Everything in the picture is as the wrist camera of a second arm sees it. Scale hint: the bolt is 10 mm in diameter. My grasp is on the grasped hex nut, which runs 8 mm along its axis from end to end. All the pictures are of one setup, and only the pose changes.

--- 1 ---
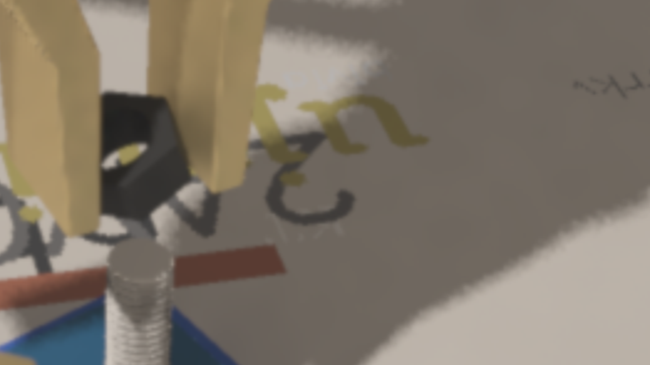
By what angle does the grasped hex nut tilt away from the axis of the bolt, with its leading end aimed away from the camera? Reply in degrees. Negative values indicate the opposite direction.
11

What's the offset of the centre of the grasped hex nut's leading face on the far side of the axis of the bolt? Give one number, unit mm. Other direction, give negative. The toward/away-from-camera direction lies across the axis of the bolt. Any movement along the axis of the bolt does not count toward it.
-2.0

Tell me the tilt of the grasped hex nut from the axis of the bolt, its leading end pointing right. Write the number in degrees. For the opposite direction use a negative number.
18
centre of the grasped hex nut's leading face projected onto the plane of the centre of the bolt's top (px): (131, 267)

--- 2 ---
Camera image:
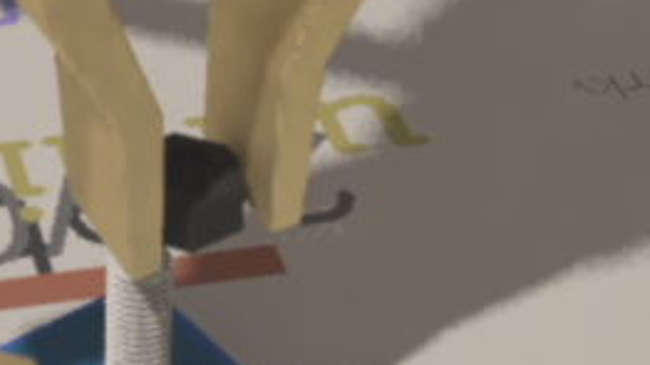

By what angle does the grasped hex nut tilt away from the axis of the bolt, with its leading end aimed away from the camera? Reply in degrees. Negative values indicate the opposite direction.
-2

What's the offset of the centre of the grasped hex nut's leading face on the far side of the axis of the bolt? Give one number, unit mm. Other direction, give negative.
2.3

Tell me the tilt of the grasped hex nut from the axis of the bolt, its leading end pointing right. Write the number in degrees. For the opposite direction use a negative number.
1
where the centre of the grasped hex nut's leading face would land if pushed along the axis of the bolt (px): (180, 250)

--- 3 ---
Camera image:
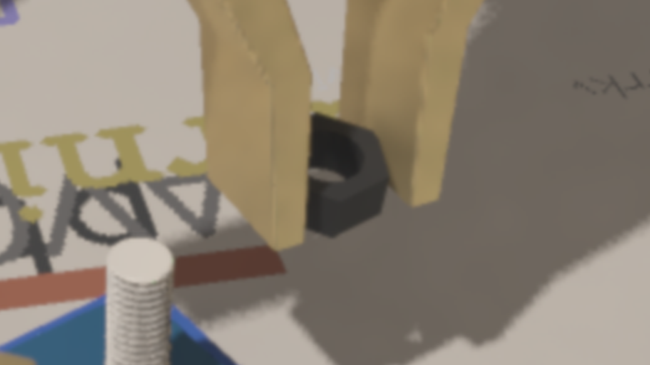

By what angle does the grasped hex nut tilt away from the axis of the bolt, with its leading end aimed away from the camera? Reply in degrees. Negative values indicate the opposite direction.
6

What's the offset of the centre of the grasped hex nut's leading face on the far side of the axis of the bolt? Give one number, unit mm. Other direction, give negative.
16.2

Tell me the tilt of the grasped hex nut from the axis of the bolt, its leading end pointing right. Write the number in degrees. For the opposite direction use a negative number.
-4
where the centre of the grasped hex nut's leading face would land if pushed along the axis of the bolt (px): (319, 199)

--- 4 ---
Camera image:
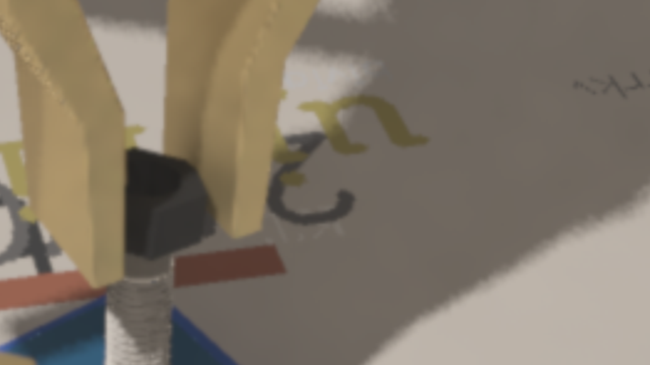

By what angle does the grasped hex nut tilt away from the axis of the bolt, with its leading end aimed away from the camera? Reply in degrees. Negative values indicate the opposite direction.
-10

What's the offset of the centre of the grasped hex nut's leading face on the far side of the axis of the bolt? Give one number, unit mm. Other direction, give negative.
-0.1

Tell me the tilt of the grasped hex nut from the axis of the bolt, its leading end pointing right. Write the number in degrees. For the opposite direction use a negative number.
-4
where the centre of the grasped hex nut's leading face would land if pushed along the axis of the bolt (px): (139, 258)

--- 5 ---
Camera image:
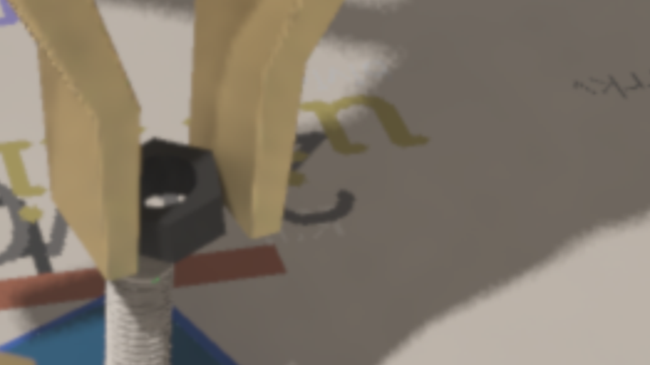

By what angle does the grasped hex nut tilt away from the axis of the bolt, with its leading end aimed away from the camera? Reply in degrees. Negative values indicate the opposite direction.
4

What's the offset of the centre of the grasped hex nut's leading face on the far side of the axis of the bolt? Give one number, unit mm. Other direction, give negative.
2.6

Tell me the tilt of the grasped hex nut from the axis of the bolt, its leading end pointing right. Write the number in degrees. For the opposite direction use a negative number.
7
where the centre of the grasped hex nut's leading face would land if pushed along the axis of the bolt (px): (165, 247)

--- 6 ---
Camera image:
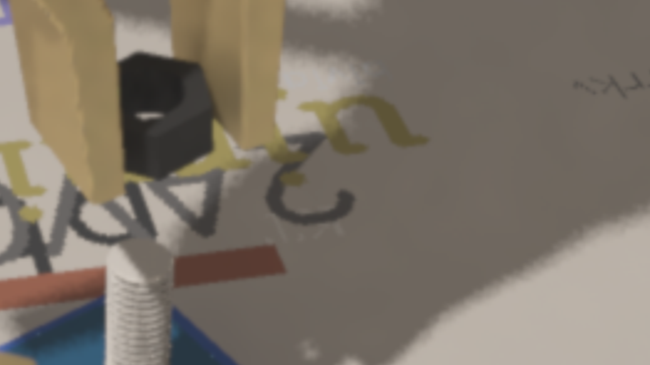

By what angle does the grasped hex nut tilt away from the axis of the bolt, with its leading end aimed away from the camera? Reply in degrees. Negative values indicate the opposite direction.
2

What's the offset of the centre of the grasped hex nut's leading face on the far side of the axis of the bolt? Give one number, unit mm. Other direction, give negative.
-3.6

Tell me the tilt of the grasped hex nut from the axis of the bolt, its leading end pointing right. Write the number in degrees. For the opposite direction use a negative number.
4
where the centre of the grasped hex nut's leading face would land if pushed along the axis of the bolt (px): (146, 275)
